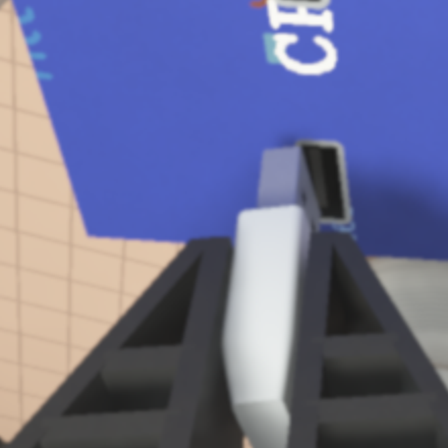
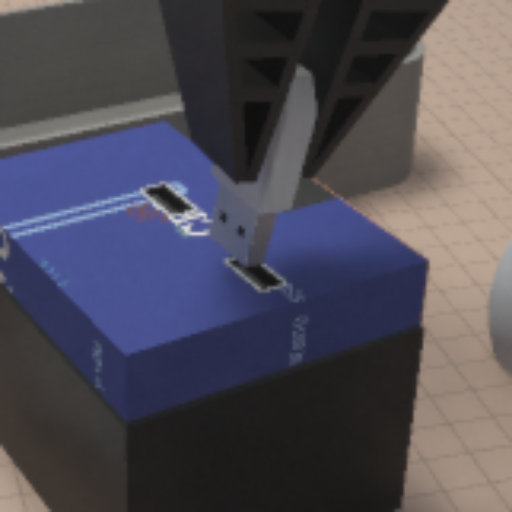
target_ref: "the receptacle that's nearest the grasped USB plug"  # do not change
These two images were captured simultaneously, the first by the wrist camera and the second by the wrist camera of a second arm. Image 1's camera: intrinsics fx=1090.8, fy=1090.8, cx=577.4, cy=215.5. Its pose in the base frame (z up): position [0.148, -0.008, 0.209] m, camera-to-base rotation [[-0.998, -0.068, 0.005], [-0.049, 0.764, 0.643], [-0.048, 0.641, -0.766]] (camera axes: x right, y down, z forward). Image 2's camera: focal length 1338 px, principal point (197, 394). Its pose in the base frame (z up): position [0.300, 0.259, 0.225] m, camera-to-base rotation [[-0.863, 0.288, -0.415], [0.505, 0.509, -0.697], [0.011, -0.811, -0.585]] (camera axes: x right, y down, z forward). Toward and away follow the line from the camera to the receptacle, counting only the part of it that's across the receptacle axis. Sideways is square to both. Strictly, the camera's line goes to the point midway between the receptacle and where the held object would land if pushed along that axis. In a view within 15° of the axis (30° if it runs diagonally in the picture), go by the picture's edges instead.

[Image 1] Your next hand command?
Swing the grasped USB plug's back end 11 degrees left, pivoting on its leading end. Turn it 5 degrees clockwise, as seen from its back end. Move the grasped USB plug 4 mm right and 2 mm farther from the camera. Then guide it straight in.

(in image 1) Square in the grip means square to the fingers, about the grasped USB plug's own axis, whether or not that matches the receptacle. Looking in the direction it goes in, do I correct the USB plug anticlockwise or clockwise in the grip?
clockwise

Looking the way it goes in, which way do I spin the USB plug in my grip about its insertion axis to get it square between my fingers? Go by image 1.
Clockwise
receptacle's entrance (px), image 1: (323, 182)
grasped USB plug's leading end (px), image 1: (292, 182)
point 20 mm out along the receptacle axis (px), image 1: (284, 289)
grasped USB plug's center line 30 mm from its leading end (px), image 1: (274, 378)
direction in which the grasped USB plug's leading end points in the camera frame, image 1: [-0.12, -0.71, 0.69]
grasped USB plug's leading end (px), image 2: (235, 249)
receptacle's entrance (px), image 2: (255, 272)
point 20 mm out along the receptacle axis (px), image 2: (259, 173)
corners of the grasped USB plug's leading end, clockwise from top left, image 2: (206, 235), (225, 231), (264, 264), (244, 268)
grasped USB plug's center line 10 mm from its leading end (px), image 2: (247, 201)
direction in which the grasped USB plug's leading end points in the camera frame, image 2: [-0.20, 0.80, 0.57]
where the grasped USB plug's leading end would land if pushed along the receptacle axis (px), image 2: (234, 268)
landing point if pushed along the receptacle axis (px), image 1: (300, 163)
